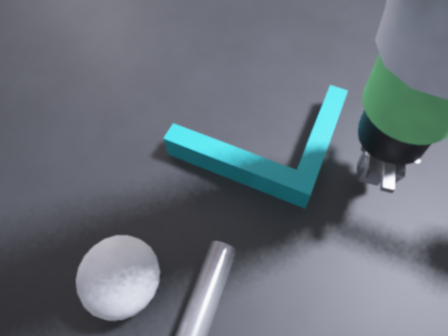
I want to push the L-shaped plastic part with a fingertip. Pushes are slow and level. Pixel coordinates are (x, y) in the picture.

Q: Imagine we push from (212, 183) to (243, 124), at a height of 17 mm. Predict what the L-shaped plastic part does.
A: It slides, and turns clockwise by about 30° (seen from above).
